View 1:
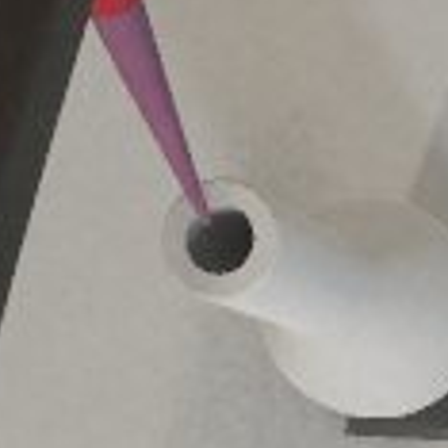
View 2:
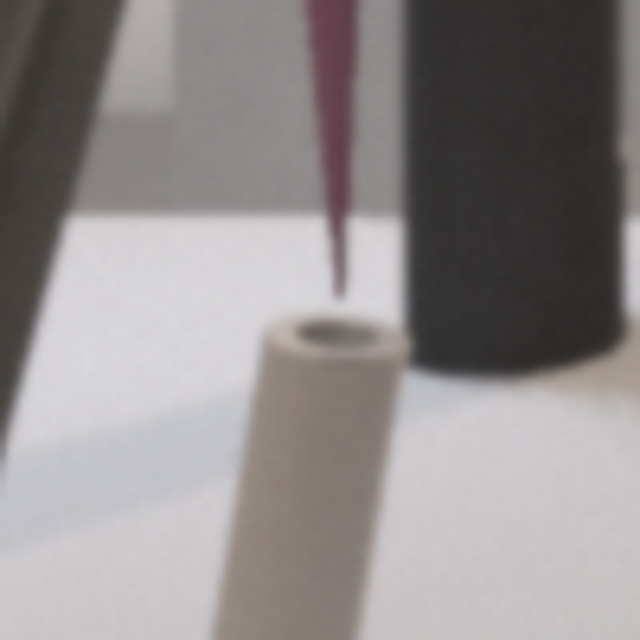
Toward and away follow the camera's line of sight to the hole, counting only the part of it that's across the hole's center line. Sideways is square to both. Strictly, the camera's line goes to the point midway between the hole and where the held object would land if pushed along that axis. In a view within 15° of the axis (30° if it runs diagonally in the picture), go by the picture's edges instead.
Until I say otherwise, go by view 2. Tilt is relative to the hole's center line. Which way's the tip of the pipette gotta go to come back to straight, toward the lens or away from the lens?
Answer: Toward

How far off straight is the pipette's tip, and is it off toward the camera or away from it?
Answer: 23.1°, away from the camera

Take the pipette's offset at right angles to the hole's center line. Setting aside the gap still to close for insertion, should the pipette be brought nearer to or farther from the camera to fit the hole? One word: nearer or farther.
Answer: farther

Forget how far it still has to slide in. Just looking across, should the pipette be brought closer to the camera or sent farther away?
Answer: farther away

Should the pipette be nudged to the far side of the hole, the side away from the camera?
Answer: Yes

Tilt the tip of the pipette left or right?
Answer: Left

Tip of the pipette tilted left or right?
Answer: Right
